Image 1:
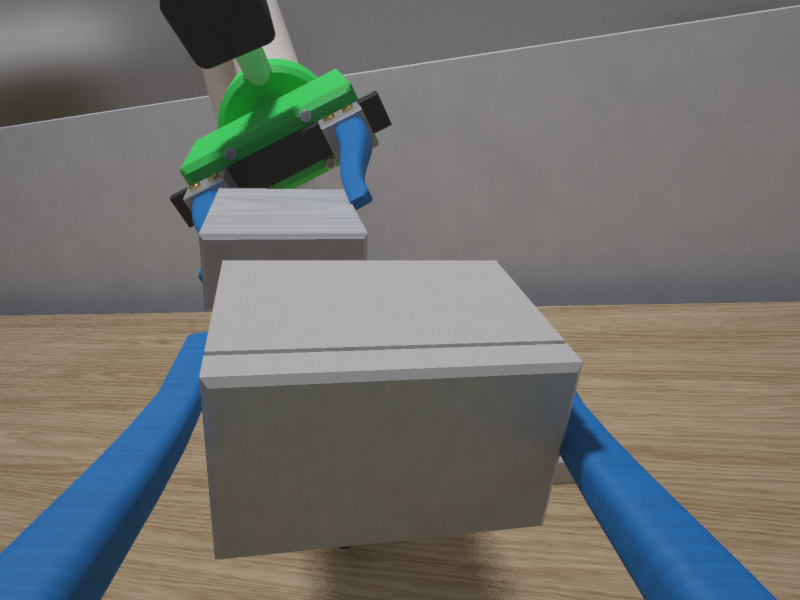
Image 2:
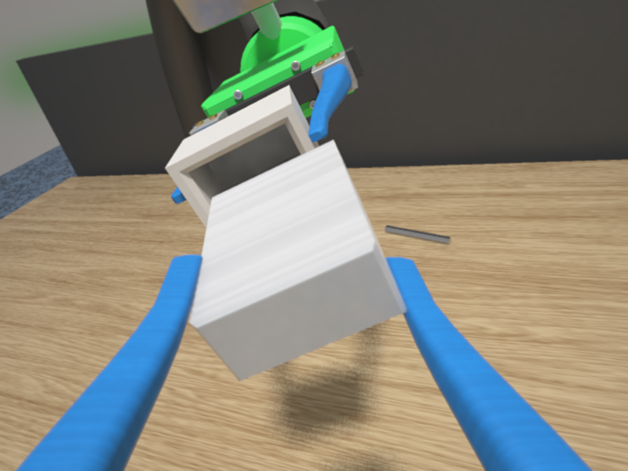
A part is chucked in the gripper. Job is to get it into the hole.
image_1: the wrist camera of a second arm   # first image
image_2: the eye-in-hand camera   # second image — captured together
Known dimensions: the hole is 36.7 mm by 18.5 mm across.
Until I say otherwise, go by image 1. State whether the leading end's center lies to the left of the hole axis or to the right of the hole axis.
Left
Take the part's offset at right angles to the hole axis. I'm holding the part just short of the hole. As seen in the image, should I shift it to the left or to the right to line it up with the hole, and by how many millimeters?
To the right, 12.9 mm
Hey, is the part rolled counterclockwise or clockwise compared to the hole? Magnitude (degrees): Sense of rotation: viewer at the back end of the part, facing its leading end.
1° clockwise
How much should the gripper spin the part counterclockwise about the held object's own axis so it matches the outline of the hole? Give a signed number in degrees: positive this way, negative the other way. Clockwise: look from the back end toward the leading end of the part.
1
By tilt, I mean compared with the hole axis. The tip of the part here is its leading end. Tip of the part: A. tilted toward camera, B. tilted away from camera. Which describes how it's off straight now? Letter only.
A
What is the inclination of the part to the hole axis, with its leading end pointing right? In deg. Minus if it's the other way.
1
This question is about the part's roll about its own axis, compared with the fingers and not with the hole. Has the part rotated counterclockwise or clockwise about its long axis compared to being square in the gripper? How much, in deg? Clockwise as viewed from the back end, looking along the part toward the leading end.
28° counterclockwise
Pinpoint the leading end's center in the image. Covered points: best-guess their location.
(286, 274)
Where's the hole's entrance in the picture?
(362, 333)
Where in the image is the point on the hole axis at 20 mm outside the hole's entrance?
(349, 287)
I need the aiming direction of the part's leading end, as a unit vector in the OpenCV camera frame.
[0.21, 0.37, -0.91]
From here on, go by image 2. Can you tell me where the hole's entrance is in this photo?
(249, 173)
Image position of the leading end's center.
(286, 194)
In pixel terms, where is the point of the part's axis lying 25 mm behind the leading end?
(292, 242)
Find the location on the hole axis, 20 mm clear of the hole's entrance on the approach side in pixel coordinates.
(245, 196)
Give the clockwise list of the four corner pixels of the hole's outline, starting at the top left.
(187, 174), (284, 124), (310, 173), (216, 218)
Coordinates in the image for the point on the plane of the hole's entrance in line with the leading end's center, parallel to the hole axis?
(284, 160)
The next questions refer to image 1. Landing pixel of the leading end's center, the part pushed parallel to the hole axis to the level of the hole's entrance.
(289, 342)
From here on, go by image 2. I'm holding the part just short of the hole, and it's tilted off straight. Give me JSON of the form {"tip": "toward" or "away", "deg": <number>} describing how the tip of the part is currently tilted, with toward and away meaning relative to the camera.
{"tip": "toward", "deg": 4}
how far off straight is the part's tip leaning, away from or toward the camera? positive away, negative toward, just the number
-4°
